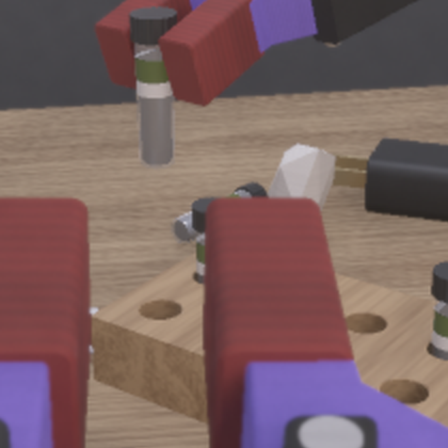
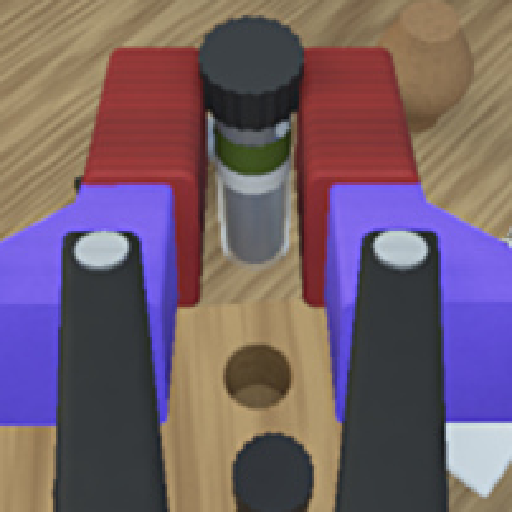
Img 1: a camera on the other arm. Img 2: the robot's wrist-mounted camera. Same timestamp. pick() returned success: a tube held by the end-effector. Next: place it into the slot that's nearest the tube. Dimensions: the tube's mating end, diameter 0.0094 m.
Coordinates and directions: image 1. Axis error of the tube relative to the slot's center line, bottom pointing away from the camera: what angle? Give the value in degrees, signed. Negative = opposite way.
1
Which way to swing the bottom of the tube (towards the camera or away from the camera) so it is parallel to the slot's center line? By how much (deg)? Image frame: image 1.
1° towards
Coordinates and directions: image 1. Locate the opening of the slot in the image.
[160, 309]
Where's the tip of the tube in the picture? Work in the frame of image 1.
[157, 163]
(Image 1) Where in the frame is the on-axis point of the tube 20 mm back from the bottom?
[155, 89]
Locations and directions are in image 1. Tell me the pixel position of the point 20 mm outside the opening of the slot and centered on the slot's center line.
[158, 243]
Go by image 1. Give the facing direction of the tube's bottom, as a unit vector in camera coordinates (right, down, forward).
[0.02, 0.89, 0.46]
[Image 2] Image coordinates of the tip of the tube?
[255, 244]
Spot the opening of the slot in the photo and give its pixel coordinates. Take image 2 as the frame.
[258, 375]
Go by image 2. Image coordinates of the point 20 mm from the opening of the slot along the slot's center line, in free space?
[258, 320]
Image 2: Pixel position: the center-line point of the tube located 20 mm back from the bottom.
[253, 159]
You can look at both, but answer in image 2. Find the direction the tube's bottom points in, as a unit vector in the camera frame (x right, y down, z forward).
[0.00, 0.63, 0.78]
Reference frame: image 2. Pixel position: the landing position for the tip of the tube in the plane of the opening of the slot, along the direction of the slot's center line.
[255, 376]
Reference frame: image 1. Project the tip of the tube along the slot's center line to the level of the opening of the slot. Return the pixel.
[162, 309]
